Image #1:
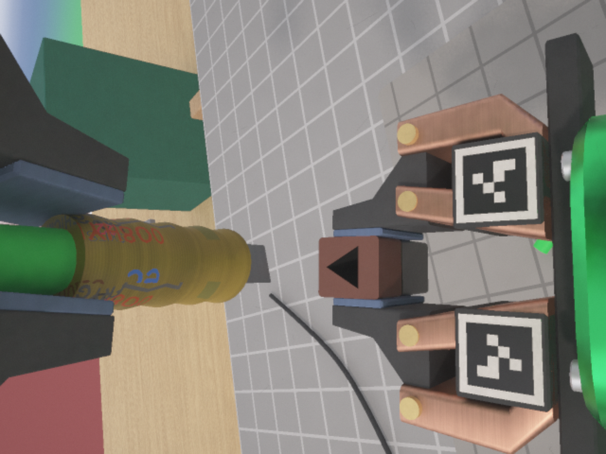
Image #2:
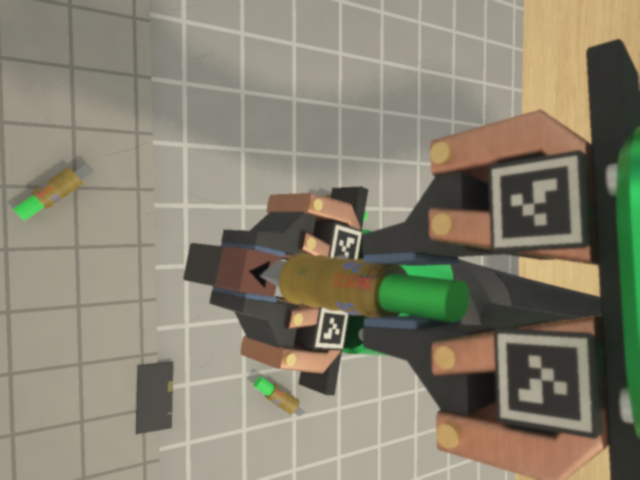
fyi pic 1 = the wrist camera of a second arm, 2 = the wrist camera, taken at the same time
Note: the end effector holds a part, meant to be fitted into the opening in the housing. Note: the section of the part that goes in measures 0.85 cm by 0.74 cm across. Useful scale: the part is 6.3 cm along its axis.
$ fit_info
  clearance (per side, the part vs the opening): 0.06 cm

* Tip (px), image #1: [260, 266]
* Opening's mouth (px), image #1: [347, 267]
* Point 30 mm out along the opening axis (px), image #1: [271, 266]
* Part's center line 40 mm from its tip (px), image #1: [90, 263]
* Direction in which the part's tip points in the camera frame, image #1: [0.56, 0.08, 0.83]
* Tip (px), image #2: [271, 274]
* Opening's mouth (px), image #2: [261, 273]
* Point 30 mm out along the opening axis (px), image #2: [324, 283]
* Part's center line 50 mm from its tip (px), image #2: [408, 294]
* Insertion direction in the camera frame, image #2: [-0.76, -0.06, 0.65]
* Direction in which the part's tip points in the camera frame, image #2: [-0.75, -0.05, 0.66]
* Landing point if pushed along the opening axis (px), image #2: [234, 268]
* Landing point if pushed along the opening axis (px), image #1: [305, 266]
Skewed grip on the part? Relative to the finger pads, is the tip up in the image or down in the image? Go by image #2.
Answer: Up
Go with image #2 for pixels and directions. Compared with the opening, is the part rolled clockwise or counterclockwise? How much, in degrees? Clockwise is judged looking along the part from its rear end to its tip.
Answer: Counterclockwise, 14 degrees
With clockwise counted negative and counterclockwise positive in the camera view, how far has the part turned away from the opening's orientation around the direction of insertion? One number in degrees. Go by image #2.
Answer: +14°
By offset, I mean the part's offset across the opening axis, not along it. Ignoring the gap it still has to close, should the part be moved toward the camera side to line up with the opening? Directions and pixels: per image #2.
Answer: No
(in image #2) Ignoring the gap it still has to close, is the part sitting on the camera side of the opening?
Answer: Yes
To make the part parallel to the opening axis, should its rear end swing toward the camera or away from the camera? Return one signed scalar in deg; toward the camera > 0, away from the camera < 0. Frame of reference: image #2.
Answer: -1
